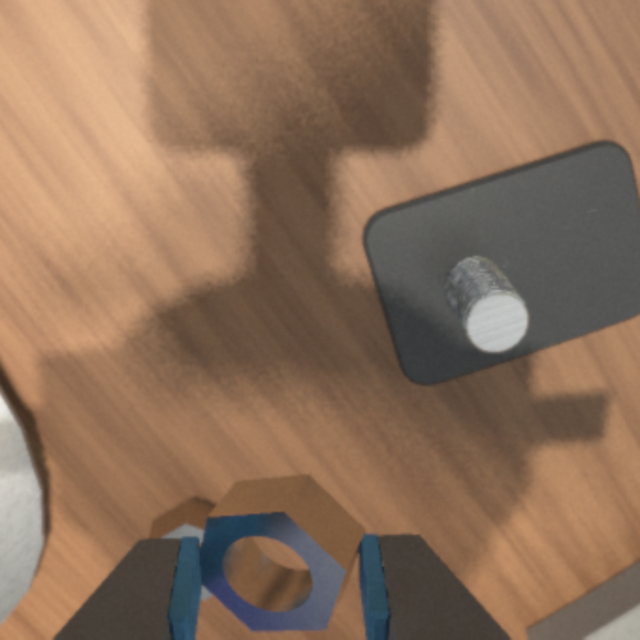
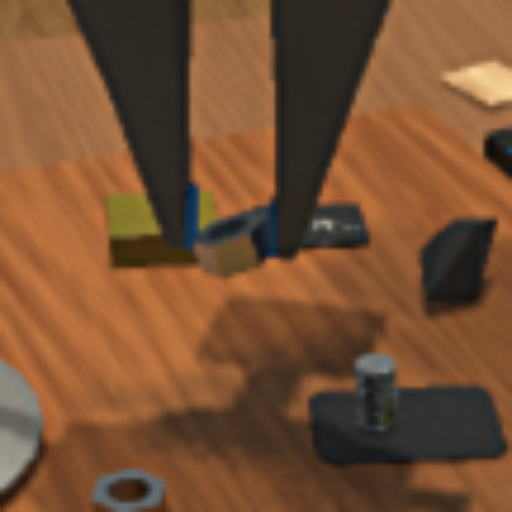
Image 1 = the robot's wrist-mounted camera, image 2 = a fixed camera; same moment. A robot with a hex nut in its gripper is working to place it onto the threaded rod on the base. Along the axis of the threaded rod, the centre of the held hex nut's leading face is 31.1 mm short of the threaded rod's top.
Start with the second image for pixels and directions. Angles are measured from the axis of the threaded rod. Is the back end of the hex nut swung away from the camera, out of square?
Yes

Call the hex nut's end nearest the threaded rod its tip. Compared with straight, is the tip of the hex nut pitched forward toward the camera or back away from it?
The tip is pitched forward toward the camera.

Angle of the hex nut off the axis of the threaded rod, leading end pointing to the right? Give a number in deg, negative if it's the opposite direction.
19

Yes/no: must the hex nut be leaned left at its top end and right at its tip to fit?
no

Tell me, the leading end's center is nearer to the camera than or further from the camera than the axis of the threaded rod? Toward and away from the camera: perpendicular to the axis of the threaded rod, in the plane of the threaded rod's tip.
nearer

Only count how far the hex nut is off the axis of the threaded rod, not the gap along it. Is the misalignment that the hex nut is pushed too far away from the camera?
No
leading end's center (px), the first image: [292, 534]
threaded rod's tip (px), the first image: [498, 323]
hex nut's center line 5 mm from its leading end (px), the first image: [278, 557]
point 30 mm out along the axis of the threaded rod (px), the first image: [557, 421]
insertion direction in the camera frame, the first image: [-0.01, -0.23, 0.97]
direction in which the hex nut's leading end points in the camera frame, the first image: [0.33, -0.19, 0.93]
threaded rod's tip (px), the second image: [376, 362]
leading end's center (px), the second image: [240, 261]
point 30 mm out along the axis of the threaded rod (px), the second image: [379, 253]
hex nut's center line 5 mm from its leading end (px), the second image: [233, 242]
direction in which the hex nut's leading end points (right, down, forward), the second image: [0.31, 0.85, 0.44]
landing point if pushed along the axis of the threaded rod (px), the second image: [241, 375]
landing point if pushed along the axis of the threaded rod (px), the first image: [290, 410]

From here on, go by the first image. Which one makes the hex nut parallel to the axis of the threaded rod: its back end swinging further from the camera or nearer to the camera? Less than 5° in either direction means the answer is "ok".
further
